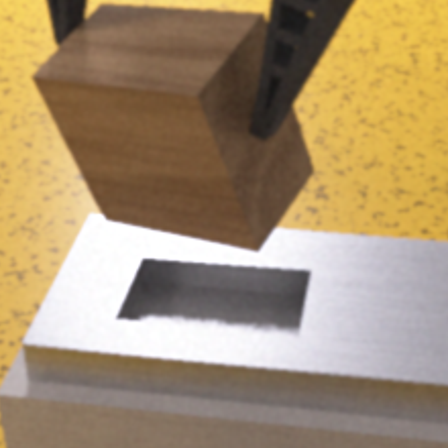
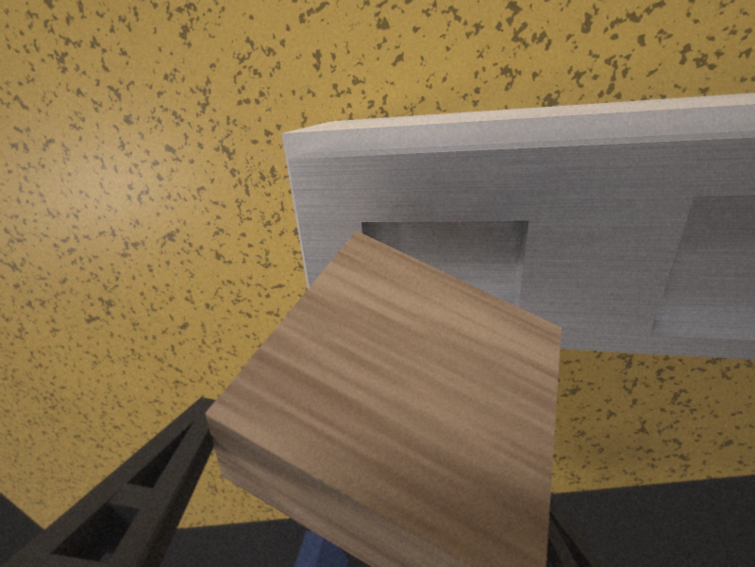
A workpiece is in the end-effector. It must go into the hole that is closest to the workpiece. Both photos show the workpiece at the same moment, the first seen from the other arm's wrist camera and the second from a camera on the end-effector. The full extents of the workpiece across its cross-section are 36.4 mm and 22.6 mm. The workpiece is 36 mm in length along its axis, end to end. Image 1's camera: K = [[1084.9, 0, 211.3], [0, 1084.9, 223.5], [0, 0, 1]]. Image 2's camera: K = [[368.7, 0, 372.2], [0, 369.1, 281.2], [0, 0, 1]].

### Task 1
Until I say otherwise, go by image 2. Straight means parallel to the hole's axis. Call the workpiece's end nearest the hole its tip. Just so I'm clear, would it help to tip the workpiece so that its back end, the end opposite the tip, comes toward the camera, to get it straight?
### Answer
Yes

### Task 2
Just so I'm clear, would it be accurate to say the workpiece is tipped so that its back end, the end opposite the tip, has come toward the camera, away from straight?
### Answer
No

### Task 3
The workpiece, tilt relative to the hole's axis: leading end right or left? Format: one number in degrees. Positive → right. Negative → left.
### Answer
13

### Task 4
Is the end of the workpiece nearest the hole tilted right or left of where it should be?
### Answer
right

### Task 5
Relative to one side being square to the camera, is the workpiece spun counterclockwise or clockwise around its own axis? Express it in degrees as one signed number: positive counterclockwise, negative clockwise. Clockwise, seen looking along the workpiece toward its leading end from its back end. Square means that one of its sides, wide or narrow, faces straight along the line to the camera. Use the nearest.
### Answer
-4

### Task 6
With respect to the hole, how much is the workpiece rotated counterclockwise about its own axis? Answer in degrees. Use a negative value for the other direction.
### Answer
-22

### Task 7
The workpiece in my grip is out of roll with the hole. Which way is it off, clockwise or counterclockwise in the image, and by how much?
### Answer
Clockwise, by 22°.

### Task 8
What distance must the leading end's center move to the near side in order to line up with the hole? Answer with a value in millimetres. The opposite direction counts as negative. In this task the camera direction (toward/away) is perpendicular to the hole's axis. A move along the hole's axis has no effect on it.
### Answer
-0.3

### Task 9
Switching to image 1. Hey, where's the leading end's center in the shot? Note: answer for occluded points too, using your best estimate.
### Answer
(208, 197)

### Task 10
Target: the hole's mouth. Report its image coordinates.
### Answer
(215, 294)

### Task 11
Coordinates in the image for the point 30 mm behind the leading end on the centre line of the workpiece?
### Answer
(156, 74)

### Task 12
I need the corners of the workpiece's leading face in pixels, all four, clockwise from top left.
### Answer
(164, 148), (315, 171), (259, 254), (104, 222)

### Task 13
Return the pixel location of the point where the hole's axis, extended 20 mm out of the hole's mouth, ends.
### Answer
(212, 210)

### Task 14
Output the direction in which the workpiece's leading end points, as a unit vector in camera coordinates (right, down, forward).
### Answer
[0.30, 0.71, 0.64]

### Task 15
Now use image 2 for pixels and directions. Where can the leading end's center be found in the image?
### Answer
(431, 317)

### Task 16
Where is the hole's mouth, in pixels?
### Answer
(440, 268)

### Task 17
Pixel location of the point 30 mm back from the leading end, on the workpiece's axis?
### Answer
(365, 474)

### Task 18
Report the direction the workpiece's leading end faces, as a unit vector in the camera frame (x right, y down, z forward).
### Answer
[0.40, -0.61, 0.69]

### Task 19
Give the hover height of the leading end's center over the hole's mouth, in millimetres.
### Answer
22.8 mm

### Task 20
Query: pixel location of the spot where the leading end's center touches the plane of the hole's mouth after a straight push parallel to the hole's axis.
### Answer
(436, 266)

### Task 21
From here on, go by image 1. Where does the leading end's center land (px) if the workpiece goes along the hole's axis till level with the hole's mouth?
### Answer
(211, 292)
